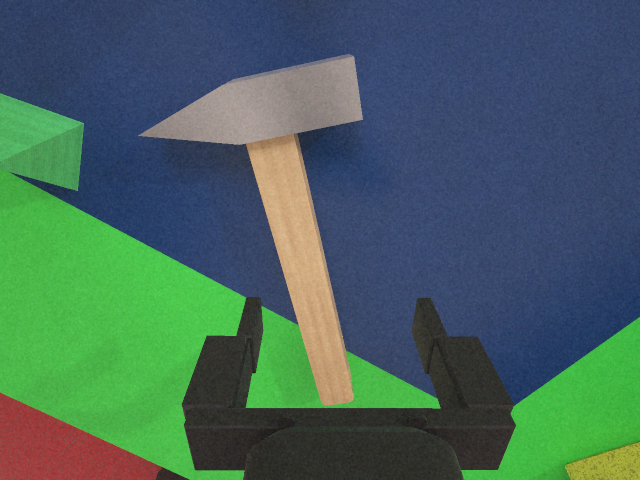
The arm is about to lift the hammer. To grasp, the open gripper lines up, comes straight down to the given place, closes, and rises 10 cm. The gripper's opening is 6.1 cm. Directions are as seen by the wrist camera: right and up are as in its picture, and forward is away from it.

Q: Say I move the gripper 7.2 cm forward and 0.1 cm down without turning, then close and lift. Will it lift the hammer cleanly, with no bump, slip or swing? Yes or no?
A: No

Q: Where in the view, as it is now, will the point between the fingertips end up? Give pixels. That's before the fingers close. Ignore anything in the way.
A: [332, 291]

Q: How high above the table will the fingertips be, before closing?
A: 0.8 cm
